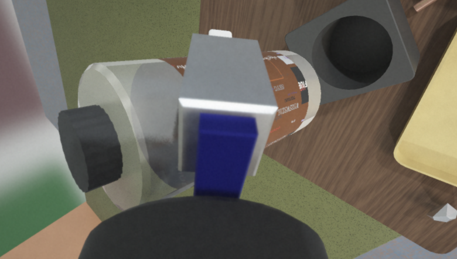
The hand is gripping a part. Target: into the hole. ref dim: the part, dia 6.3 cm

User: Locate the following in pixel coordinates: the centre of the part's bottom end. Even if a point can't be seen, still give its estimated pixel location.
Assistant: [281, 92]

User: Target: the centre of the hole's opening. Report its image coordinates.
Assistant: [348, 54]

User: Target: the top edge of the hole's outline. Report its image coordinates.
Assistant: [359, 15]

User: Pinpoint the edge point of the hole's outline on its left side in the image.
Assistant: [312, 48]

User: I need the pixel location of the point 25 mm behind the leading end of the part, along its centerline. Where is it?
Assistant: [262, 97]

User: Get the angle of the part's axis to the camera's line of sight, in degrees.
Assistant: 32

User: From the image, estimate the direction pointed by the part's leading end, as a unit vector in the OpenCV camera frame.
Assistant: [0.70, -0.22, 0.67]

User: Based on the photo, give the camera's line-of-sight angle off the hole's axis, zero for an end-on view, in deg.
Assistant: 18

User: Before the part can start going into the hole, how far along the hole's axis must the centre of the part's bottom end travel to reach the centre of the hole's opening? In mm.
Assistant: Hard to tell from this far: roughly 69 to 97 mm. A closer look would settle it.

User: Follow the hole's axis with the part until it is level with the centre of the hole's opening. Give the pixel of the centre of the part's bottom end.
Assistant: [322, 61]

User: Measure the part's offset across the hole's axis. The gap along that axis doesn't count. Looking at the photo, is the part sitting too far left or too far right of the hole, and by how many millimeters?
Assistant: Too far left, 22.6 mm

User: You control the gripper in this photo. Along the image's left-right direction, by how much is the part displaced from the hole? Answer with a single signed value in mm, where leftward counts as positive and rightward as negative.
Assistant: +22.6 mm

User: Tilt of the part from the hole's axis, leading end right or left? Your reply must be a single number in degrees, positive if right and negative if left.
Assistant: +7

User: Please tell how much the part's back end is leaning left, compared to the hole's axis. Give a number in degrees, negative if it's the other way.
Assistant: +7

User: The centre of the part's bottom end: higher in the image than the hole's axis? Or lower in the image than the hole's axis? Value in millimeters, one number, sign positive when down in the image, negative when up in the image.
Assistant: +11.1

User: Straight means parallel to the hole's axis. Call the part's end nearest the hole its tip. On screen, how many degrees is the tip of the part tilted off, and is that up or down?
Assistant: 9°, down

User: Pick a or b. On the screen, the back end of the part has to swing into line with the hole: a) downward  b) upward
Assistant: a

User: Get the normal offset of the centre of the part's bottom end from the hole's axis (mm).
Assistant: 25.2
